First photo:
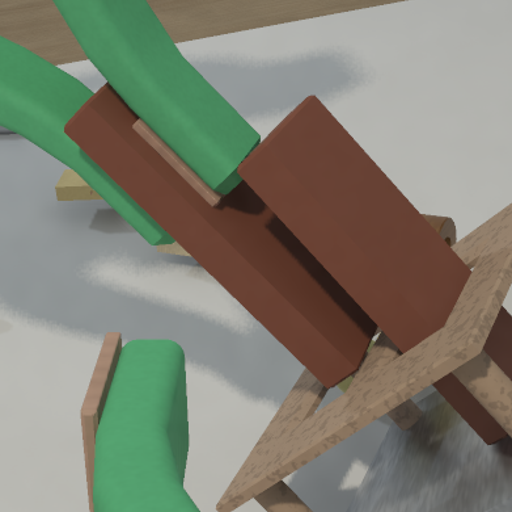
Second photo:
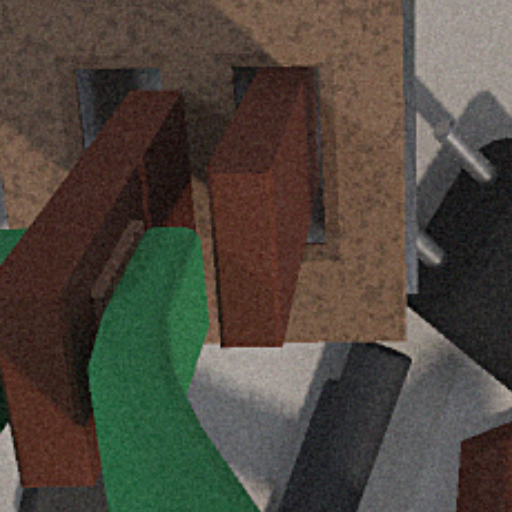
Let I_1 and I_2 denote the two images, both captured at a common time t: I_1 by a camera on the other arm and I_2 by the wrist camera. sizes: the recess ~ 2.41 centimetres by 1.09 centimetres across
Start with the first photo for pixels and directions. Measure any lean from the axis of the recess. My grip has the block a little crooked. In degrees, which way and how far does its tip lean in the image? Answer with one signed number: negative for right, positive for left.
-2°
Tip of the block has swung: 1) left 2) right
2
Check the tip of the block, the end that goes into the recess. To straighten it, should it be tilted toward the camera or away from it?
Toward the camera
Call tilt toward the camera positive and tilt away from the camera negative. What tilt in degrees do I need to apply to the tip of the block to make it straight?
+3°
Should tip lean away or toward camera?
toward
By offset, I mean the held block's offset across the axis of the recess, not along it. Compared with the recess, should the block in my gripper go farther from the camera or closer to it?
It should go farther from the camera.
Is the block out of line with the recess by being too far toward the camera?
Yes
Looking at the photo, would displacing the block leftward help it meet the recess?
Yes
